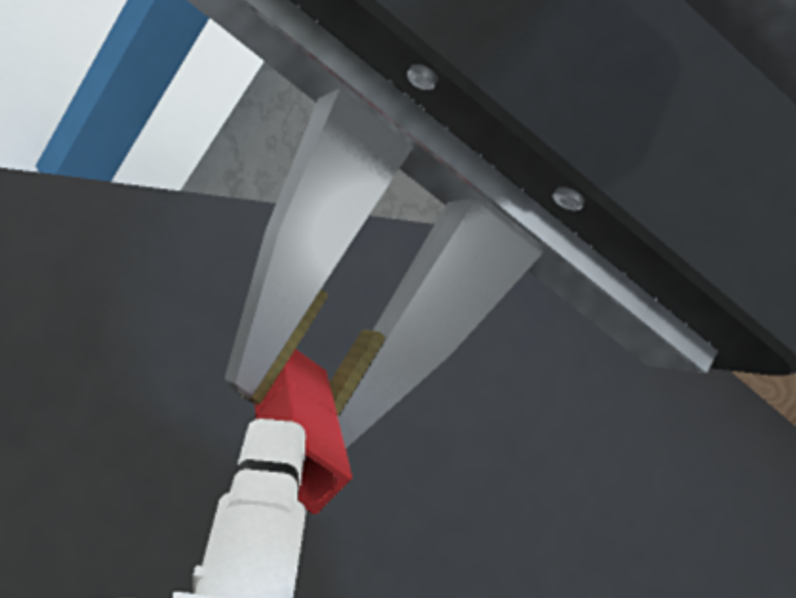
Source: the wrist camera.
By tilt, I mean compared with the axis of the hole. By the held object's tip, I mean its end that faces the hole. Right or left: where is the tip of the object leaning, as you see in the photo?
right
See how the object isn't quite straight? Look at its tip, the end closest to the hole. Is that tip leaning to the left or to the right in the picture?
Right
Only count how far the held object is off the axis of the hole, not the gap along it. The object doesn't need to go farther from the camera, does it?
Yes, it does.
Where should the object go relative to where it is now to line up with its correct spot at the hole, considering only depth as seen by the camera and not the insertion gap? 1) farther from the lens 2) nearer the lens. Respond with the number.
1
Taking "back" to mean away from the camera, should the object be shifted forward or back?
back
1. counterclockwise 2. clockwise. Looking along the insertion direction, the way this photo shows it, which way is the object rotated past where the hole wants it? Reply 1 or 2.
1
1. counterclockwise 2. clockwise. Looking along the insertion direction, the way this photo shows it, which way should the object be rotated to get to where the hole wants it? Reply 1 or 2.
2
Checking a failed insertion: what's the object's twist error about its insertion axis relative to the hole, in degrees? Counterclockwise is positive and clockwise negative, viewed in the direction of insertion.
37°
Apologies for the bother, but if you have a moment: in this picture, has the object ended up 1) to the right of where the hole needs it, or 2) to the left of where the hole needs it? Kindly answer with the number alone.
2
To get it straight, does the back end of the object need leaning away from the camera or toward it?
Away from the camera
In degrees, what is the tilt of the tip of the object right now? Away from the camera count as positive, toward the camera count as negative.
+4°
